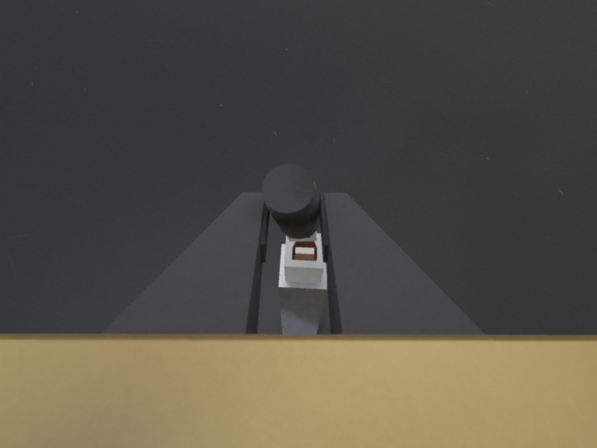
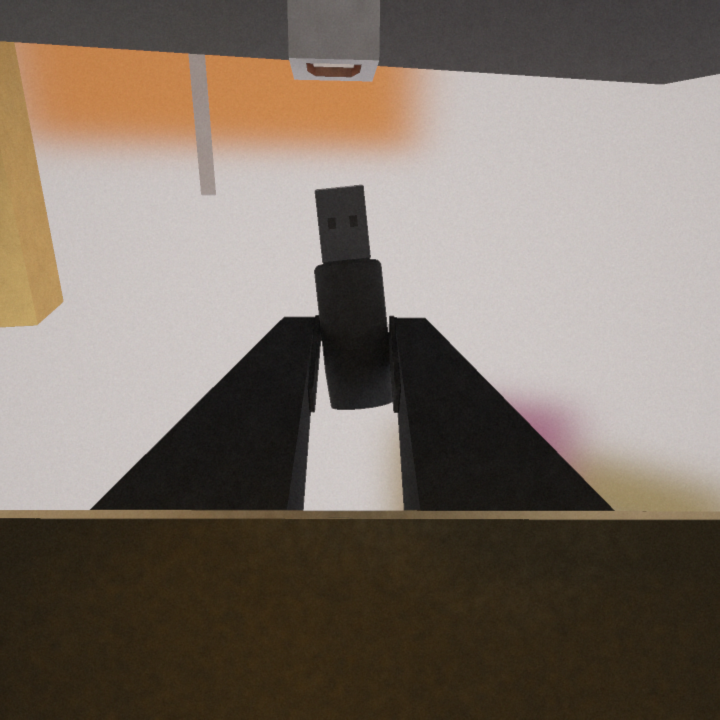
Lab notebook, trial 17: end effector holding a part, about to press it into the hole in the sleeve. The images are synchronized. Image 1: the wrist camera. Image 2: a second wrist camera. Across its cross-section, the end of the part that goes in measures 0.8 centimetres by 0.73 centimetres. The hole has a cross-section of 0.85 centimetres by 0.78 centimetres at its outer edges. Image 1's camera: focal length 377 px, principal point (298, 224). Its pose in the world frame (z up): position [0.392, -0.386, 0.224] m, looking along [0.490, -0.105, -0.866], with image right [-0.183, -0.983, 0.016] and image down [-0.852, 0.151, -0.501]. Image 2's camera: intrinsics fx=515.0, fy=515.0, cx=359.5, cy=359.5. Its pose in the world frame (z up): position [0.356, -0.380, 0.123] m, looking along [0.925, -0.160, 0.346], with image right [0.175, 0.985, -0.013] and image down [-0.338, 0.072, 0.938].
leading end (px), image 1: (303, 229)
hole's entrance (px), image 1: (304, 249)
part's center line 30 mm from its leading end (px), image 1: (291, 197)
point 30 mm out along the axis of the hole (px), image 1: (307, 208)
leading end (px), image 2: (339, 192)
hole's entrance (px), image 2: (333, 70)
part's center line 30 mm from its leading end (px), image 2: (358, 368)
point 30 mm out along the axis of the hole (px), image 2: (334, 260)
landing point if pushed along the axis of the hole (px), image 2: (339, 69)
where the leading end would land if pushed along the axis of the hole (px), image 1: (302, 252)
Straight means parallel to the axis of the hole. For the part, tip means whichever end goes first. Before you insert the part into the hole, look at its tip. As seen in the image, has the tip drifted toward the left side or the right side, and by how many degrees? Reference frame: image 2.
The left side, 6 degrees
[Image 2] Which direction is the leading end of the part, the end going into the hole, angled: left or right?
left
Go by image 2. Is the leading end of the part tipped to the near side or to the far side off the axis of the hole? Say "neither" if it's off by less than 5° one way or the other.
far side
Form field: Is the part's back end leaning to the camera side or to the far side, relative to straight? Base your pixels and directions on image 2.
The back end leans 11° to the camera side.
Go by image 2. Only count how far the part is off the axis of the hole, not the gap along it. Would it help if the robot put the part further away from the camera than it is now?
Yes
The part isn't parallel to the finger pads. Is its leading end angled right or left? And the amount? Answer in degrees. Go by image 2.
left, 6°
